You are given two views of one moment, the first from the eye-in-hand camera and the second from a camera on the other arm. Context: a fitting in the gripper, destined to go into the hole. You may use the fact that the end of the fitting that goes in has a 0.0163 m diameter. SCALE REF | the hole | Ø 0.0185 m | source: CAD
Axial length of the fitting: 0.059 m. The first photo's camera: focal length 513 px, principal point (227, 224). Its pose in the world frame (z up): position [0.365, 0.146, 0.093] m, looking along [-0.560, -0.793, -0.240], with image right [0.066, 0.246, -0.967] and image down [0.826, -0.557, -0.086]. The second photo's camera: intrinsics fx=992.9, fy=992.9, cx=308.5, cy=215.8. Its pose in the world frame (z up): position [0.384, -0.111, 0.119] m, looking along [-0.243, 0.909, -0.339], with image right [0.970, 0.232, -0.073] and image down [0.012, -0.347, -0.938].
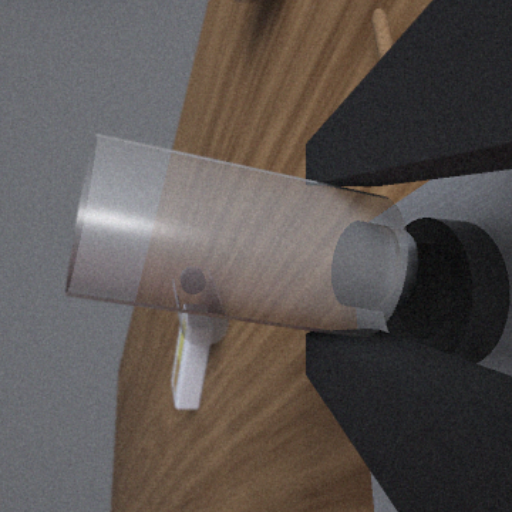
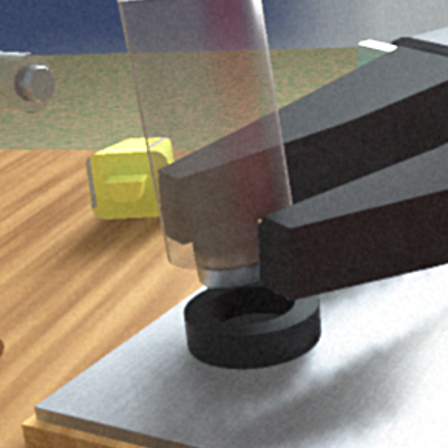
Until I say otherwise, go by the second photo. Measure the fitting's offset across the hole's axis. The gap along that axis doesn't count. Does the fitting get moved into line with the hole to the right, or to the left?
right
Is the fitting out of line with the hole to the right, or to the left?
left
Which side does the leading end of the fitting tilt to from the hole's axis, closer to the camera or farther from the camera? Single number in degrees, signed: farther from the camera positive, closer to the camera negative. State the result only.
-4
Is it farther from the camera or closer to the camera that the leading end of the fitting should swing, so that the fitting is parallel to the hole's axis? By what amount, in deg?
farther, 4°
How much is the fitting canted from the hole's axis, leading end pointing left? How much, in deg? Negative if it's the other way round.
-4
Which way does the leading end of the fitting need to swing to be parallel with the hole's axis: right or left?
left
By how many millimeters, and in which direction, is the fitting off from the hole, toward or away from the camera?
2.6 mm away from the camera
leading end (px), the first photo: (395, 270)
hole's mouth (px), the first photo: (420, 290)
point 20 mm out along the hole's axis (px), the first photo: (326, 284)
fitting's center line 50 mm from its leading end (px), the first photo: (137, 224)
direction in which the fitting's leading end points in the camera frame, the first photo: [0.96, 0.18, 0.23]
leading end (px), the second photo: (237, 276)
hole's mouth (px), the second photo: (251, 304)
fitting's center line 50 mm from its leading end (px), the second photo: (196, 37)
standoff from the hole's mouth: 5.7 mm
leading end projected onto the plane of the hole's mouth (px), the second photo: (240, 300)
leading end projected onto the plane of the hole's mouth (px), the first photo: (421, 272)
